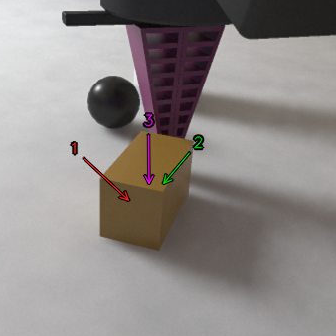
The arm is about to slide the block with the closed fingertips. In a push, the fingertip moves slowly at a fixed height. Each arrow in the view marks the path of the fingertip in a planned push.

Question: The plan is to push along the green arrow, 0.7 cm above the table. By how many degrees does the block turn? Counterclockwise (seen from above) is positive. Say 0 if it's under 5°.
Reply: 0
